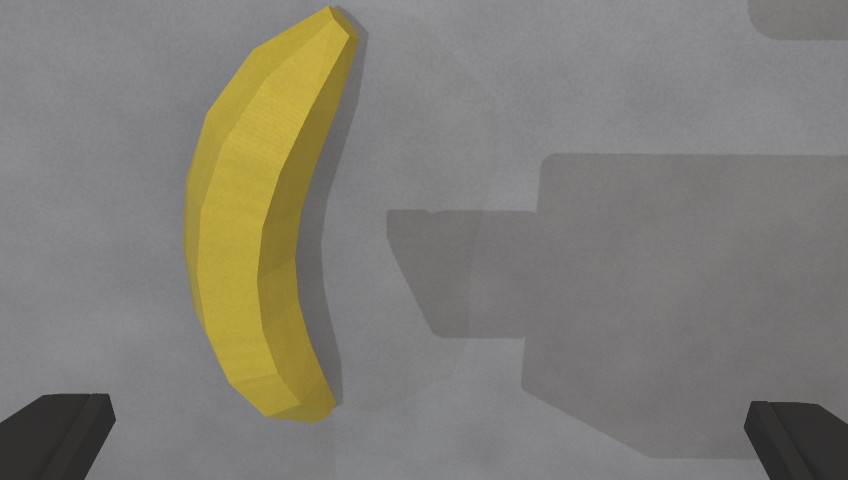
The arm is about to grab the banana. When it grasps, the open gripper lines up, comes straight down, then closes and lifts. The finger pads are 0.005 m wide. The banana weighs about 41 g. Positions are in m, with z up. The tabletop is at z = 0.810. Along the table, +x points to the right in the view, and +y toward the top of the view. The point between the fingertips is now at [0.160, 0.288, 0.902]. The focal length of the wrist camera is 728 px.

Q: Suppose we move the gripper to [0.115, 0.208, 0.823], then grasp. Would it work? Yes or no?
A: No

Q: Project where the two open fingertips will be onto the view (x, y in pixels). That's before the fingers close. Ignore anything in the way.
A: [123, 420] and [418, 424]

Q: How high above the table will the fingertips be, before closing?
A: 0.013 m
